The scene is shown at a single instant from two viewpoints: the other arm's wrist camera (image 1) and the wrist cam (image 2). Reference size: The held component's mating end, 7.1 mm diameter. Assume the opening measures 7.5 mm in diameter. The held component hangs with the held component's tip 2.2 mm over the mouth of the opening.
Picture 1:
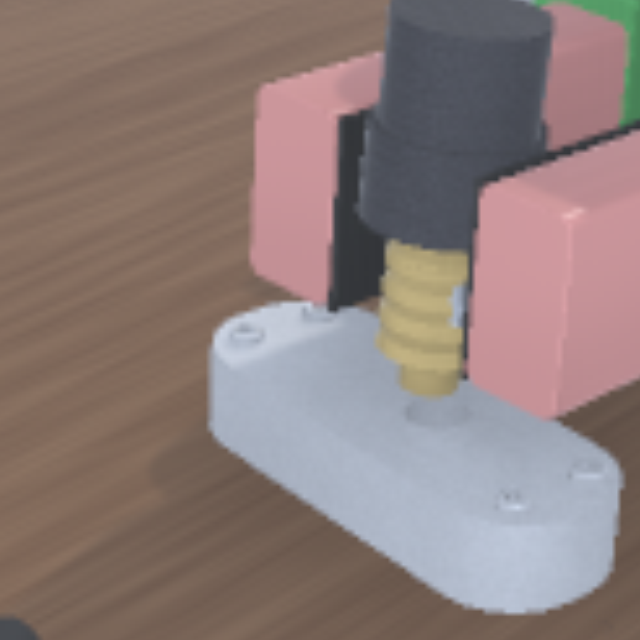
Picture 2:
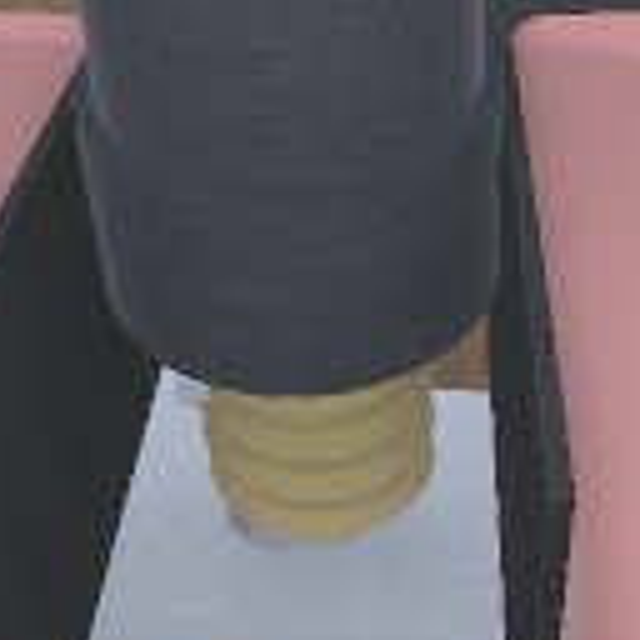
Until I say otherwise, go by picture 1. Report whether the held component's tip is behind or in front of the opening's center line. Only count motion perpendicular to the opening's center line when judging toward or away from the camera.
behind

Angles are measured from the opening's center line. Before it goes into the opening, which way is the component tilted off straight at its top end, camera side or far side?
Far side

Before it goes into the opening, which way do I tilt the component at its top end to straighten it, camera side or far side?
Camera side
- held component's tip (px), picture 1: (428, 384)
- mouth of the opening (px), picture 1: (437, 412)
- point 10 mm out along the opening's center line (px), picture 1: (443, 334)
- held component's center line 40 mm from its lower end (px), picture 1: (467, 53)
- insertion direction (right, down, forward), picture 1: [-0.11, 0.92, 0.38]
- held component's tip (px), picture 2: (327, 501)
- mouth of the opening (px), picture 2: (286, 508)
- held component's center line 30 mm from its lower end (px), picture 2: (289, 108)
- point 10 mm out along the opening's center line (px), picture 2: (273, 401)
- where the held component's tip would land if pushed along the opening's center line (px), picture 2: (329, 522)
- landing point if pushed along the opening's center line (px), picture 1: (427, 400)

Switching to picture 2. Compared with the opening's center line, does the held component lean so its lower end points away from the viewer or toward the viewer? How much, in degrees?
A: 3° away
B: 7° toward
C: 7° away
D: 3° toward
A

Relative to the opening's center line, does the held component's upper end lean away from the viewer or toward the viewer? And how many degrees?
toward, 3°

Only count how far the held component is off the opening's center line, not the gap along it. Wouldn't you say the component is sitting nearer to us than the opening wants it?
Yes

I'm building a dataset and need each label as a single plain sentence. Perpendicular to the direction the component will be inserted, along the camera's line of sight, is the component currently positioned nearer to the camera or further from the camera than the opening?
It is positioned nearer to the camera.
